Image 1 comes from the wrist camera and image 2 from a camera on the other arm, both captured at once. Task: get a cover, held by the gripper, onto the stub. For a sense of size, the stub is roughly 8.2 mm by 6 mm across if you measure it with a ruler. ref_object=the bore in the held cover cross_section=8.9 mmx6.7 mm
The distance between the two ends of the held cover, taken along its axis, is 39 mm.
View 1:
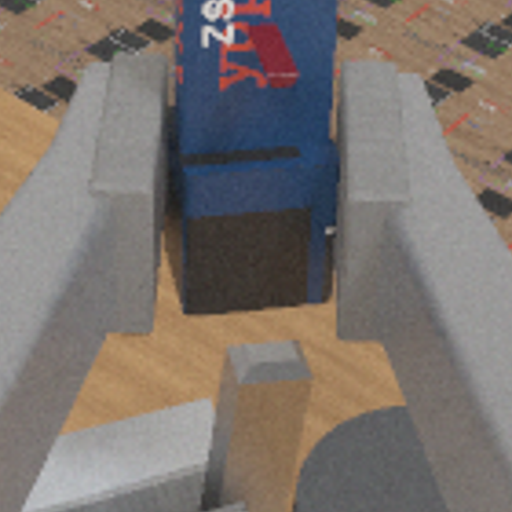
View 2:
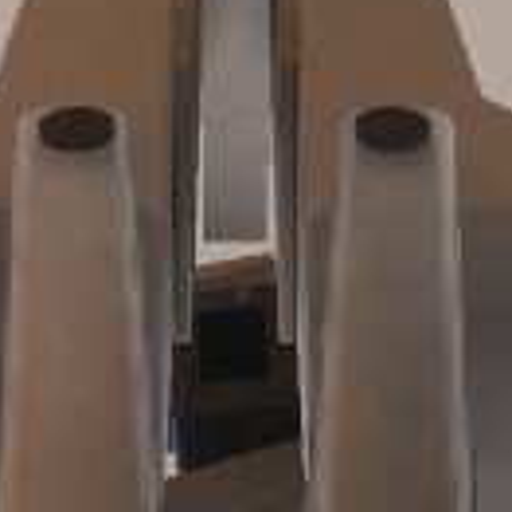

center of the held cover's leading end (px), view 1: (246, 274)
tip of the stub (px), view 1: (271, 352)
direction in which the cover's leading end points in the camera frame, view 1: [-0.03, 0.89, 0.46]
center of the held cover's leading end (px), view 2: (232, 344)
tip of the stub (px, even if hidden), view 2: (236, 219)
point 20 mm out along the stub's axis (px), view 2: (236, 364)
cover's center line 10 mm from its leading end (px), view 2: (242, 420)
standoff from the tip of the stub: 11.8 mm
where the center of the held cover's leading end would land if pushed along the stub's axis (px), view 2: (232, 255)
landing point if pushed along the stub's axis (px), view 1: (232, 357)
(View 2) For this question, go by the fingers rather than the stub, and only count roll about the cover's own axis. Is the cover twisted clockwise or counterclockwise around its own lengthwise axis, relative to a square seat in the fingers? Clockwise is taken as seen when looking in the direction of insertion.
counterclockwise
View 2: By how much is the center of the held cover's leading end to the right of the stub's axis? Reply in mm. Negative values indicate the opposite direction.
-0.4
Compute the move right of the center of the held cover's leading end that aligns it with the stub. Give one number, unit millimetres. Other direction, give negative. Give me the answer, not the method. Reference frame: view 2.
0.4
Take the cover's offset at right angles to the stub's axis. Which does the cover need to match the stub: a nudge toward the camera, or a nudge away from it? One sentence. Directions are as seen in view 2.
It needs a nudge away from the camera.
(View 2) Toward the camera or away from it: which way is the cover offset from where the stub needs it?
Toward
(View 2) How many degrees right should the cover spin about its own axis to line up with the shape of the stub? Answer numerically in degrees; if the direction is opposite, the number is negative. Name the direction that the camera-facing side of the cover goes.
-3
